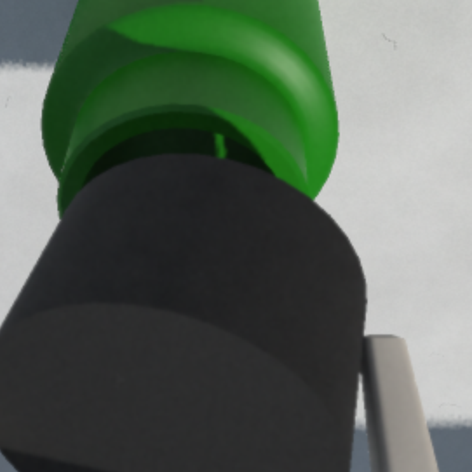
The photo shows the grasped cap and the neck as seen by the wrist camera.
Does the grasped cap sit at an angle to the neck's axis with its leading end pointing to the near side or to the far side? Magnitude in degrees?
near side, 1 degree

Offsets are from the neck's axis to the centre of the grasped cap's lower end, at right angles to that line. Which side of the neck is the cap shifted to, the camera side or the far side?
The far side, 1.4 mm.

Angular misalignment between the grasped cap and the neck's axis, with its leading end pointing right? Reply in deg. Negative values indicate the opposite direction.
+11

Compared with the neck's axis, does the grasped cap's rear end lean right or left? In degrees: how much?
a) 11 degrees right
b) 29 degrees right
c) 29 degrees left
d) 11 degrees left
d

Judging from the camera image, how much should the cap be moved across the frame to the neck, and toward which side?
4.2 mm toward the left
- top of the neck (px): (182, 215)
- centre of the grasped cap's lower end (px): (206, 283)
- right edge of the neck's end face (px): (304, 223)
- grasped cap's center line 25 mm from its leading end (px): (160, 425)
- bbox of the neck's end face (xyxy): [61, 112, 305, 302]
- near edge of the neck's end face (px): (187, 112)
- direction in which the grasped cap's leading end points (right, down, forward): [0.24, -0.58, 0.77]
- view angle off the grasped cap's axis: 45 degrees
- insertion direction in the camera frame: [0.06, -0.60, 0.80]
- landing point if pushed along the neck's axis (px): (209, 224)
